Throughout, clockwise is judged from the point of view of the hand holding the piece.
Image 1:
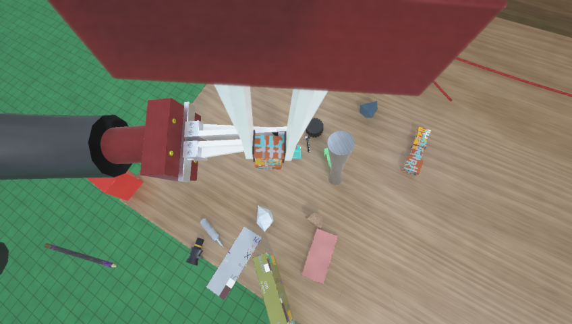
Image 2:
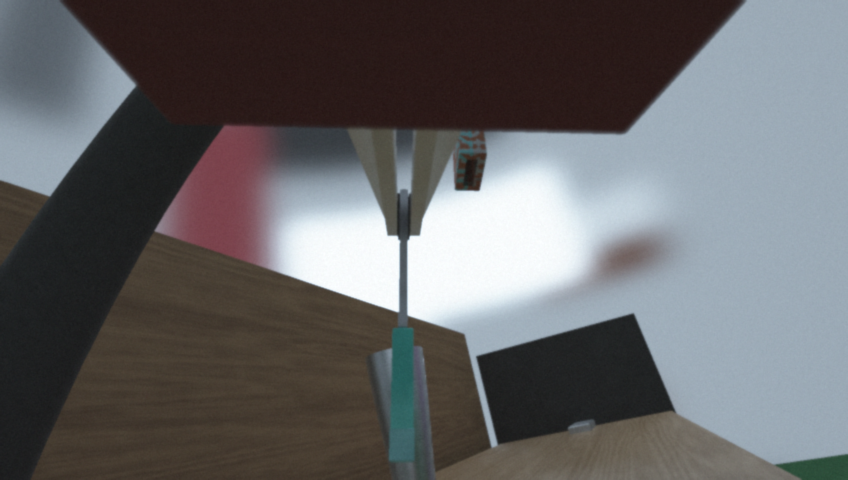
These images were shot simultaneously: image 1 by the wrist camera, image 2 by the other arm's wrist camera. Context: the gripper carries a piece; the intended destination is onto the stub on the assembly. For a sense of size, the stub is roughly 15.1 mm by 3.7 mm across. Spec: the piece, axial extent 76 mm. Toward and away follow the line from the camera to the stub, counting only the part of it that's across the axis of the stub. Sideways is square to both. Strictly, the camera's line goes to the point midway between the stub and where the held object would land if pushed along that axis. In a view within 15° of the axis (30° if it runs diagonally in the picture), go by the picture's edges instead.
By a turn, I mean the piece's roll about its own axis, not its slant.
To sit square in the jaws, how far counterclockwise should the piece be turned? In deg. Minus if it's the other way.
0
